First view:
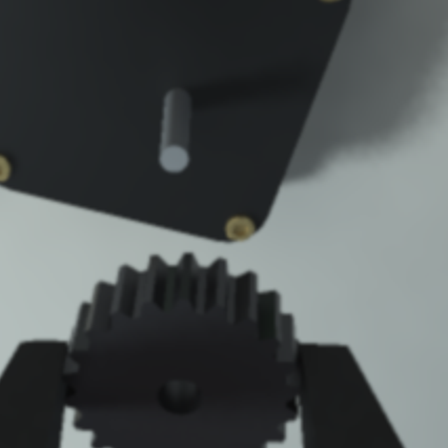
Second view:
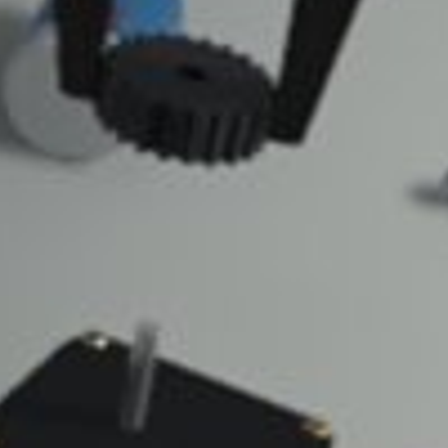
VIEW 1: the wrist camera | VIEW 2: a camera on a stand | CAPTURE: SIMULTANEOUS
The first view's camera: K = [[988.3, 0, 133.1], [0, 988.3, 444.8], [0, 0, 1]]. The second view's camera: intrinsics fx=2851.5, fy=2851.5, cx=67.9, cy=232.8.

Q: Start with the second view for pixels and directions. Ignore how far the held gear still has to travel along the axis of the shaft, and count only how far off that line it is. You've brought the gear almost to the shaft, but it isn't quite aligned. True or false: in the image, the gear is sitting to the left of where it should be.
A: True
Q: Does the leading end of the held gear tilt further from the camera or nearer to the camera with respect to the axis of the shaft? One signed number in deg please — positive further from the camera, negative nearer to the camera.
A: 0.1
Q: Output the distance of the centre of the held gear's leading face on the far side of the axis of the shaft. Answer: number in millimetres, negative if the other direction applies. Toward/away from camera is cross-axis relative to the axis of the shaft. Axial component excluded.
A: 11.6
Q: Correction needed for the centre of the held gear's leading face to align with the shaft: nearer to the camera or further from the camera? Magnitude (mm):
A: 11.6 mm nearer
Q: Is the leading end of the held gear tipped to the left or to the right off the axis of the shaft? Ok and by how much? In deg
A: 1.9 degrees left
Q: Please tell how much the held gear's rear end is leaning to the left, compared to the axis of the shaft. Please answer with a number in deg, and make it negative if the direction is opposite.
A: -1.9
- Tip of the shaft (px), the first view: x=174, y=159
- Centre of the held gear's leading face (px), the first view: x=184, y=349
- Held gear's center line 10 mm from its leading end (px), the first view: x=180, y=388
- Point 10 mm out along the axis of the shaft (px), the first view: x=172, y=185
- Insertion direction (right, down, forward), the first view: [0.06, -0.69, 0.72]
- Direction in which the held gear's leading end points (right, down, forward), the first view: [0.09, -0.69, 0.72]
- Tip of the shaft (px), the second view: x=149, y=326
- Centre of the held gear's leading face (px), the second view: x=179, y=123
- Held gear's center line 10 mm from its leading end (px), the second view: x=188, y=82
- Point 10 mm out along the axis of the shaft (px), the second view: x=157, y=287
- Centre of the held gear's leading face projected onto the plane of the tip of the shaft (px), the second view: x=144, y=298
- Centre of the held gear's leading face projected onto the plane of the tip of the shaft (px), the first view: x=189, y=212
